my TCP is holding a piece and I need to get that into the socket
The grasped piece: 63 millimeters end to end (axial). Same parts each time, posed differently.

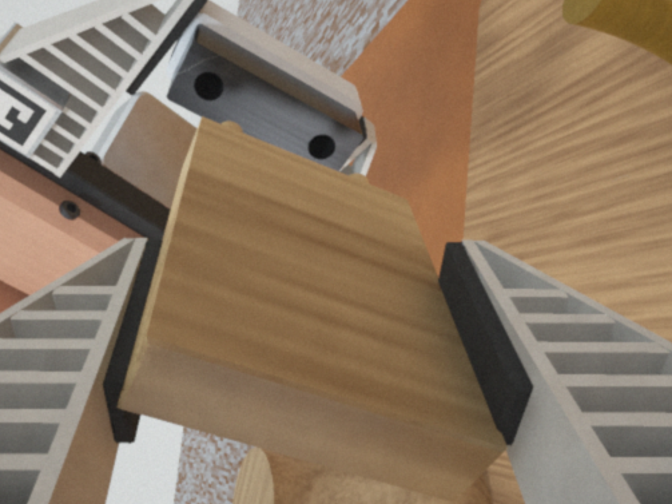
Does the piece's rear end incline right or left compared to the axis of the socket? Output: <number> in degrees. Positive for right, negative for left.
0

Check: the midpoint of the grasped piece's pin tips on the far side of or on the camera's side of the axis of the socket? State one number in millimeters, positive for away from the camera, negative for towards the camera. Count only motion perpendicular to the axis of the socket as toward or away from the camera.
+3.0

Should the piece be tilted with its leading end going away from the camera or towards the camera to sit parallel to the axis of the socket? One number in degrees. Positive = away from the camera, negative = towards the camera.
-4

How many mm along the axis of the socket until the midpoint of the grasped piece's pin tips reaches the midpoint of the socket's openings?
11.5 mm

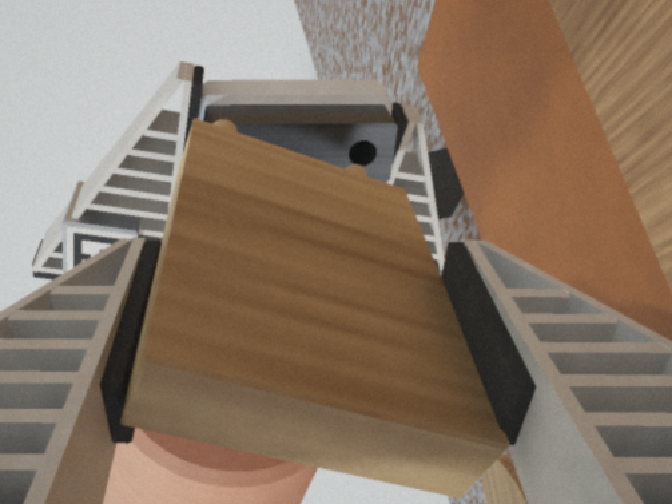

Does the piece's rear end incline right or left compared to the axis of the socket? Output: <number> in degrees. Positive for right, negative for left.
-1

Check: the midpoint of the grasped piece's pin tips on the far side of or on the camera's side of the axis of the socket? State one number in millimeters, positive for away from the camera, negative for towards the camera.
-4.3

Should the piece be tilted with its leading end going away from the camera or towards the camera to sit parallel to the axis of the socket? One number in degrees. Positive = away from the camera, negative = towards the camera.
+2

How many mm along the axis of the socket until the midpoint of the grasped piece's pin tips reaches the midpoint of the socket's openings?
8.7 mm

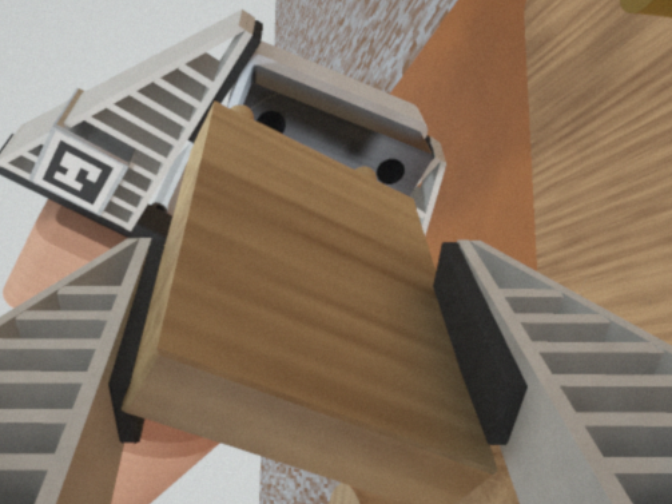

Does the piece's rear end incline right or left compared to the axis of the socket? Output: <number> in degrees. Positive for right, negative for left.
-1

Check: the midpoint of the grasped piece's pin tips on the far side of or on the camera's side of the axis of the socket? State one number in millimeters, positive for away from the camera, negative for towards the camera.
-4.0

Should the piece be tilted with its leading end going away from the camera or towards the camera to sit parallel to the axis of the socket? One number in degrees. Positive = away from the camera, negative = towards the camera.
+2

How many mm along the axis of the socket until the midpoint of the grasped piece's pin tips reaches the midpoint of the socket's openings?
5.9 mm

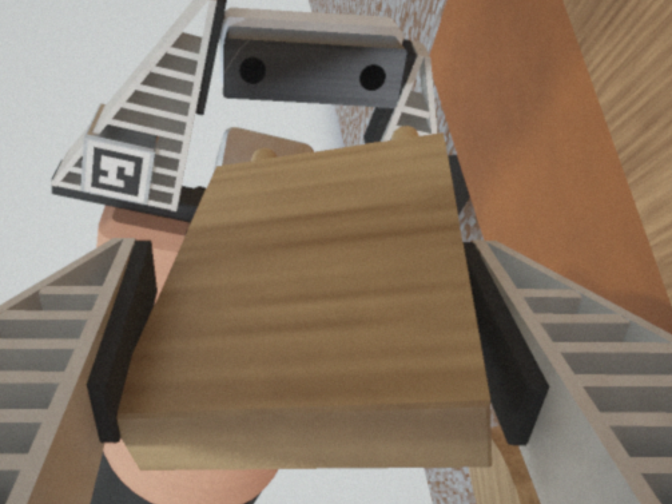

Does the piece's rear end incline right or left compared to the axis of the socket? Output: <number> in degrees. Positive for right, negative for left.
-9

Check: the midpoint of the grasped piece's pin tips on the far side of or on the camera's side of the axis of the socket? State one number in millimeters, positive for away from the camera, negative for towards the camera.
+5.8

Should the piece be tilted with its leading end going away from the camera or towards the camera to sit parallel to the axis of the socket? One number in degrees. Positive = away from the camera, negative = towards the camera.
+2

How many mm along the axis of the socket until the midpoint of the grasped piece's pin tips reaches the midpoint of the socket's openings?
25.9 mm
